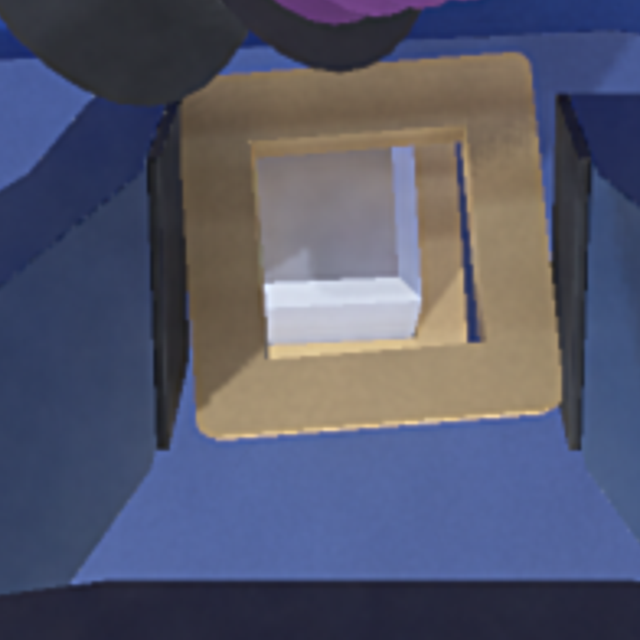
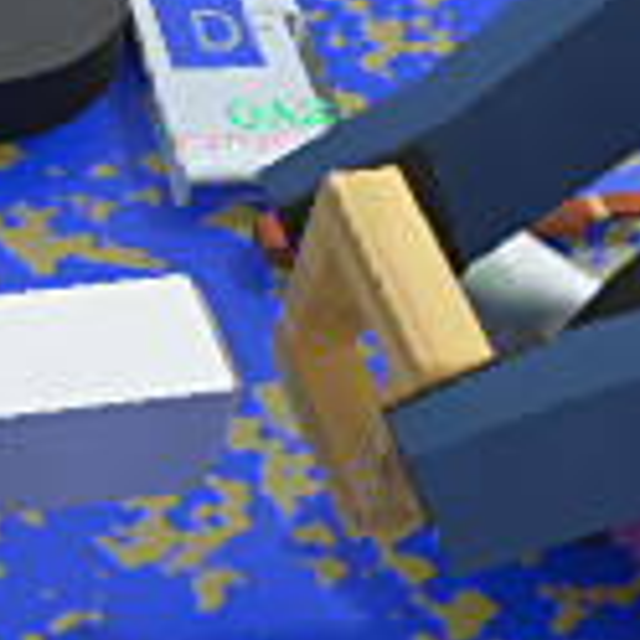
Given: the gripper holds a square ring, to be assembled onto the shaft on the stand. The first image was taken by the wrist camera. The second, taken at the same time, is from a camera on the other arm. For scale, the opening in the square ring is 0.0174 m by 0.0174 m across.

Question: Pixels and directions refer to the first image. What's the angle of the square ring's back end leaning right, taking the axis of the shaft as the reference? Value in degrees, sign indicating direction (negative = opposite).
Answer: 0

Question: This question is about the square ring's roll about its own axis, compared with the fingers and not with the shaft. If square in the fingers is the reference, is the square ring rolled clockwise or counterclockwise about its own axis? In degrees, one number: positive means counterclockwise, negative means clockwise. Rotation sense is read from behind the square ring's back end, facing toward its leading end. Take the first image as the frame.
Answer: 5

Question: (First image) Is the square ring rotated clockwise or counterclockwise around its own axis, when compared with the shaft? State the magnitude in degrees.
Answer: 2° counterclockwise

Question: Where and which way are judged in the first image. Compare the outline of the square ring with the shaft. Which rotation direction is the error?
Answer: Counterclockwise

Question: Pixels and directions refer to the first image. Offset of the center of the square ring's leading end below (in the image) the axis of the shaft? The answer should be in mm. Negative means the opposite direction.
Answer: 5

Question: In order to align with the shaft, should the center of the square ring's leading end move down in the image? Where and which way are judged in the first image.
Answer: no

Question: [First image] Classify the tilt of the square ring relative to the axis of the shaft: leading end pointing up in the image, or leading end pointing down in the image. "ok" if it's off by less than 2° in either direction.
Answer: ok

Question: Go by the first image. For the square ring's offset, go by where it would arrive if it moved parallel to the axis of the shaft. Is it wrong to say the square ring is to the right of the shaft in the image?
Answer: No
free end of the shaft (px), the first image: (324, 209)
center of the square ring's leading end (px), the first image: (367, 252)
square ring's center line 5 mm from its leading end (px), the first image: (366, 244)
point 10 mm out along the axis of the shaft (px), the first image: (320, 192)
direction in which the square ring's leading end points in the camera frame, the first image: [0.00, 0.21, 0.98]
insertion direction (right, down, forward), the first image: [0.00, 0.22, 0.98]
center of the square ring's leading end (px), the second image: (336, 359)
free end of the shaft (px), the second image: (212, 381)
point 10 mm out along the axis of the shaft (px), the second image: (298, 370)
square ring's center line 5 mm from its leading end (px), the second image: (380, 354)
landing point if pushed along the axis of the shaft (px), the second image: (233, 371)
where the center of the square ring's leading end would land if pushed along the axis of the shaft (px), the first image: (367, 268)

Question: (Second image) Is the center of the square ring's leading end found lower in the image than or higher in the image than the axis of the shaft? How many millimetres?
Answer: 1 mm higher
